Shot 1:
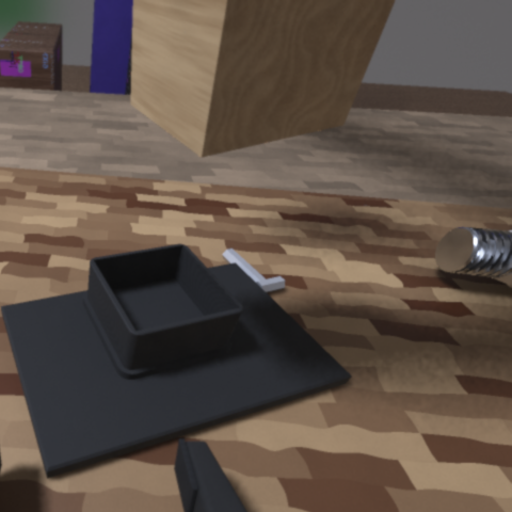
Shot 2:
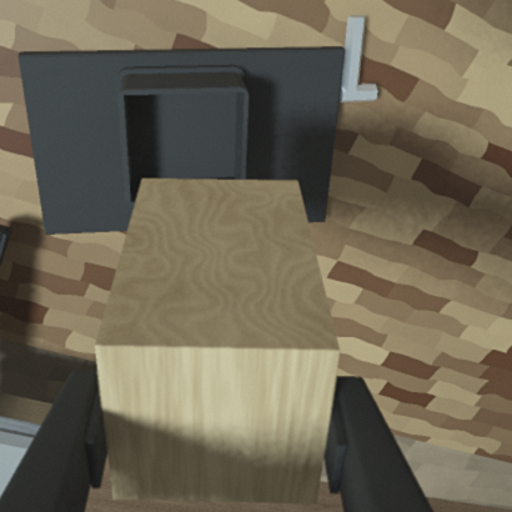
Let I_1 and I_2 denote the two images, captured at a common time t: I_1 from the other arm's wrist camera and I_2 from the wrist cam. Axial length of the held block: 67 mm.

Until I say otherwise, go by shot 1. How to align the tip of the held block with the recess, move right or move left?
Left
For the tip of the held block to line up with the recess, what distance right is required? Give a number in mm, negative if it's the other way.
-6.6
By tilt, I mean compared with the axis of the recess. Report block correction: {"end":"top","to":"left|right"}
{"end":"top","to":"right"}
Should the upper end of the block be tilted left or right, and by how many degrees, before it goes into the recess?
Right, 5.2 degrees
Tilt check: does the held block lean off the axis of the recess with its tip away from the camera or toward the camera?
Away
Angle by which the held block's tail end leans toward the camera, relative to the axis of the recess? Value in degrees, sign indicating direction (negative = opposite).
4.4
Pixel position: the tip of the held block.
[227, 114]
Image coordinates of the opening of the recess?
[162, 282]
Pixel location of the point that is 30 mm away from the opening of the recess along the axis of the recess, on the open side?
[178, 218]
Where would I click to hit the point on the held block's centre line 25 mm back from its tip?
[248, 7]
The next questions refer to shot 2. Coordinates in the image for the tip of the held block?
[218, 244]
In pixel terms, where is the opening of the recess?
[185, 149]
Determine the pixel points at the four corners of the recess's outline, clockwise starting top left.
[123, 95], [244, 92], [240, 197], [130, 202]
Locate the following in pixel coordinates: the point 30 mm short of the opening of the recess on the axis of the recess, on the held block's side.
[190, 183]
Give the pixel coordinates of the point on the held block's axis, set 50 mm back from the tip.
[216, 367]
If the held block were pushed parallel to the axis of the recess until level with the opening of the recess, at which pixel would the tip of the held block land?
[200, 155]
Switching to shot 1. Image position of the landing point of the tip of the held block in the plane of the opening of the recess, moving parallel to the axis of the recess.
[178, 284]
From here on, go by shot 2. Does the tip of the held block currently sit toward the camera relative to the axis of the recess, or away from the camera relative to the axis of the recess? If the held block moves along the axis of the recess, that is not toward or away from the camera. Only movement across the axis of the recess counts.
Away
